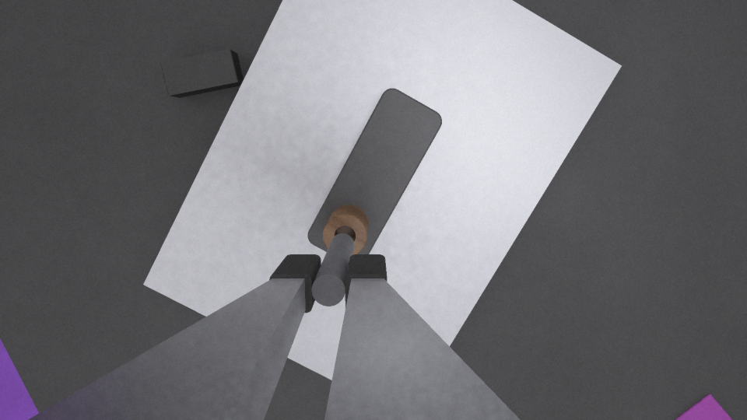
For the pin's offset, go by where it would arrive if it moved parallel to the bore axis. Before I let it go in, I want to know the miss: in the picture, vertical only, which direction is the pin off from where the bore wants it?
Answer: Up

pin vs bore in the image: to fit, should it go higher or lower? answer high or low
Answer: low
